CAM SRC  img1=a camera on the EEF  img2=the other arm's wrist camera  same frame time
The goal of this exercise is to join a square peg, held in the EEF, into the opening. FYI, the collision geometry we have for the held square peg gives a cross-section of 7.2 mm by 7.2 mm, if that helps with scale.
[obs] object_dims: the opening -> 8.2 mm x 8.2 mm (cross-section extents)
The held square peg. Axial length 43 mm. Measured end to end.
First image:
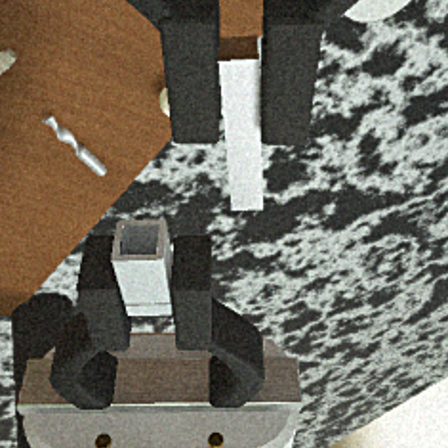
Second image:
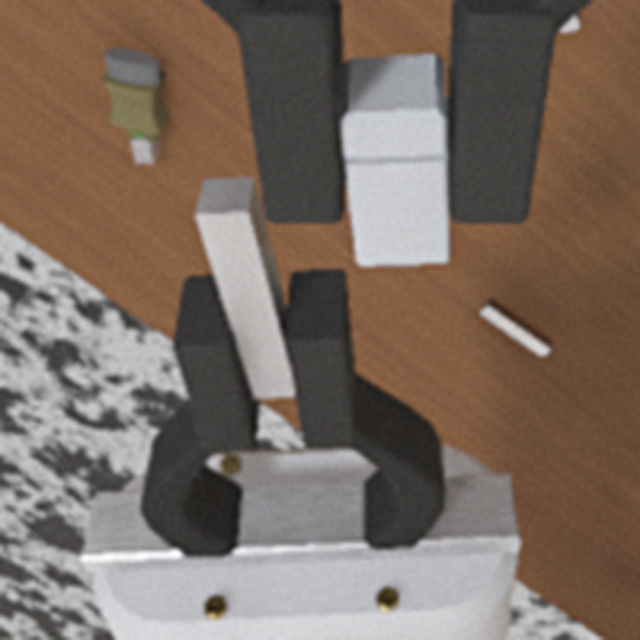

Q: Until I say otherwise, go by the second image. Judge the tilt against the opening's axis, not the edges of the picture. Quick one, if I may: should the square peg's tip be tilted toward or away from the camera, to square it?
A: Toward
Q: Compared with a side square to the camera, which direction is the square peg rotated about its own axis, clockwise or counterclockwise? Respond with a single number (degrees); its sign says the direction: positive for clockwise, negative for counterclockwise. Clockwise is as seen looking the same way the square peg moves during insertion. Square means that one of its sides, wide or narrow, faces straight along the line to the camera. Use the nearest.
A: -18
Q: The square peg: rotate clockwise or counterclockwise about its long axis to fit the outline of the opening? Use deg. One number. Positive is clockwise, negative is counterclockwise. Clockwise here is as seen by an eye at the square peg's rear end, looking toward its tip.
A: 0
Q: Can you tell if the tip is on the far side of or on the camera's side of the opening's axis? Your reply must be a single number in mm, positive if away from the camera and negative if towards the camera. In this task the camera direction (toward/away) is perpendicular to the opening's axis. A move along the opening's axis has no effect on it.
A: 14.0
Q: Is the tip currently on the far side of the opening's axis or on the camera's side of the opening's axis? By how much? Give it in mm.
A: 14.0 mm to the far side
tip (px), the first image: (246, 198)
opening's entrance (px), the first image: (139, 239)
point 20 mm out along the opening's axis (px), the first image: (125, 178)
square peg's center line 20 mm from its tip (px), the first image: (243, 137)
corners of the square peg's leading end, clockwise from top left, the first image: (230, 187), (260, 185), (262, 209), (231, 211)
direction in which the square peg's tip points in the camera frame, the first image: [0.05, 0.68, 0.73]
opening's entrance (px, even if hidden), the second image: (403, 229)
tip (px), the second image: (225, 195)
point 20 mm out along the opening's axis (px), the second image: (409, 322)
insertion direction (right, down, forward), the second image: [-0.05, -0.66, -0.75]
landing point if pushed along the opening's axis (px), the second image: (222, 185)
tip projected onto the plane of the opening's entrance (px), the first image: (246, 203)
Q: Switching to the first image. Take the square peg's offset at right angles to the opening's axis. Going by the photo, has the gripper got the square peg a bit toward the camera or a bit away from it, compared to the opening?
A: A bit away from the camera, 6.6 mm.
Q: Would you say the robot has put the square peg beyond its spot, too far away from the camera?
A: Yes
